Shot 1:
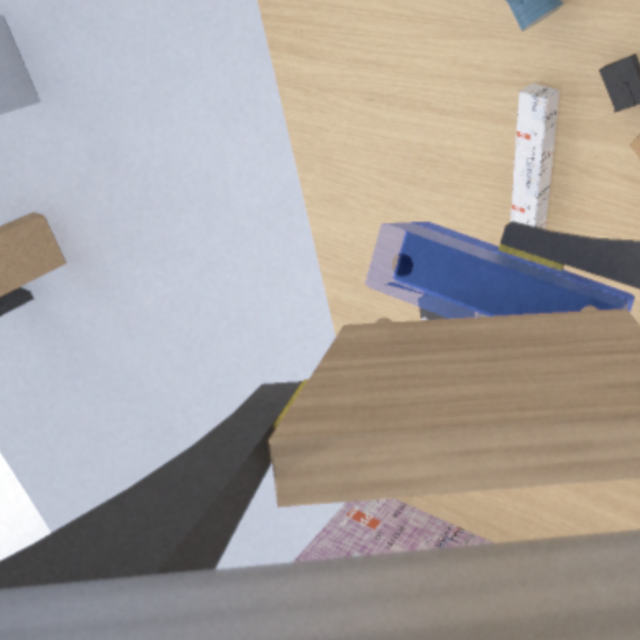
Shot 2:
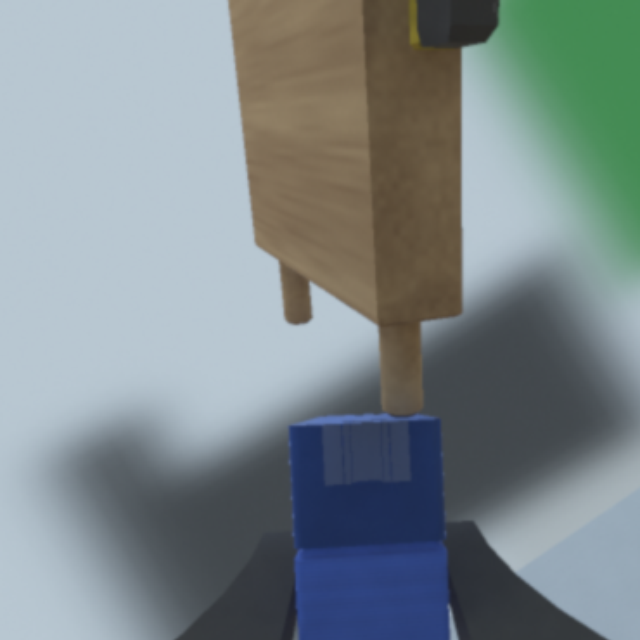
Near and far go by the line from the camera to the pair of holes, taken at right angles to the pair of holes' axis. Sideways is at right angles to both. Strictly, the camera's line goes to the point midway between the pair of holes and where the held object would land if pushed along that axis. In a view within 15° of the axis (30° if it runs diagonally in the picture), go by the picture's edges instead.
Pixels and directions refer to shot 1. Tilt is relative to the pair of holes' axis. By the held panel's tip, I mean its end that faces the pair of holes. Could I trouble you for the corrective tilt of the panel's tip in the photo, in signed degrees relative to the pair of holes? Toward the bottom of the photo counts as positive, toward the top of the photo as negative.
+15°
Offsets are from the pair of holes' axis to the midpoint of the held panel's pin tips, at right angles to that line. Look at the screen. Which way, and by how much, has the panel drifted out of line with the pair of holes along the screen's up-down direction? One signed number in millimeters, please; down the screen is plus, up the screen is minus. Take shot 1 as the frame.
+5 mm
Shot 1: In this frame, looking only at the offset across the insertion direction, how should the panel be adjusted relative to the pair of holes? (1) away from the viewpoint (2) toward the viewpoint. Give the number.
1
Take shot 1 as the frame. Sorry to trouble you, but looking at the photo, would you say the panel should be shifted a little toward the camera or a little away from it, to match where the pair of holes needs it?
away
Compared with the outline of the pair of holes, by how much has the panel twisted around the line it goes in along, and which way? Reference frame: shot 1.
Anticlockwise, 19°.
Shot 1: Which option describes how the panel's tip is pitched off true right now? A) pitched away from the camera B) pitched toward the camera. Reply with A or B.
A
